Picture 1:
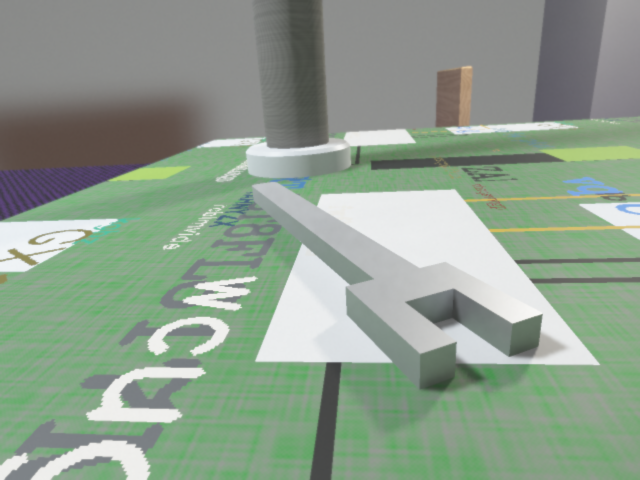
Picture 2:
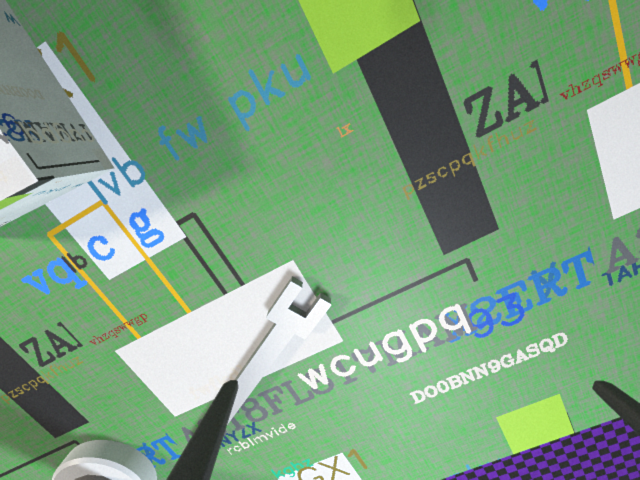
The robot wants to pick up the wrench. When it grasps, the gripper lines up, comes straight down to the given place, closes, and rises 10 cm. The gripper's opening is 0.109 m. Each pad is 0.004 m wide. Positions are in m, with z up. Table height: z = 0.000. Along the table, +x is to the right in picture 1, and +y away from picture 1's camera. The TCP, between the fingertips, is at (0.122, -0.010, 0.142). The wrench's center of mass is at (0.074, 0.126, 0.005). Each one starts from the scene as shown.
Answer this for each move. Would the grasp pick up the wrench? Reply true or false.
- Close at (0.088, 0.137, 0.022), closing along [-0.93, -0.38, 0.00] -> false
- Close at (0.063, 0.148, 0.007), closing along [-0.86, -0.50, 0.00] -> true
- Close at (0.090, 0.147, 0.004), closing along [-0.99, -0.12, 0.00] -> true
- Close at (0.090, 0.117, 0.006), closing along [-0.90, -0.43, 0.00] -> true
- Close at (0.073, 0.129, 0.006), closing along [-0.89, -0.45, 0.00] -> true
